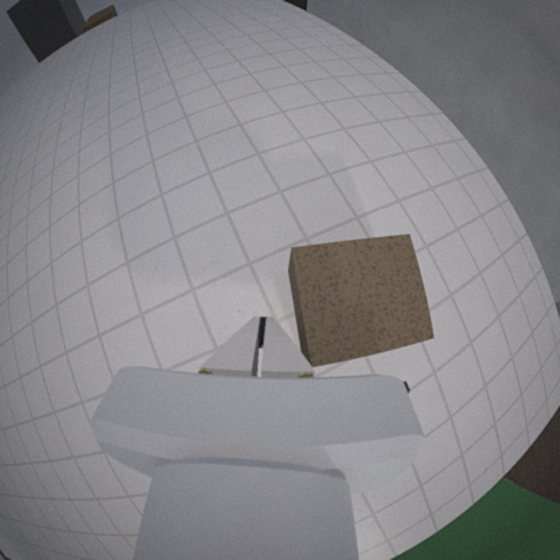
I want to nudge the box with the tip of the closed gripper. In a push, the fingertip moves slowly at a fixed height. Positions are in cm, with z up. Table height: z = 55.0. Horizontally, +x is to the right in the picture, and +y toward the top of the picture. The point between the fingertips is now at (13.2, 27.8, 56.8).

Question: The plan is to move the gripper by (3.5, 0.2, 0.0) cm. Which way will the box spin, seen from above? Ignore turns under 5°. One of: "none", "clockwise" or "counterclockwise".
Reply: counterclockwise
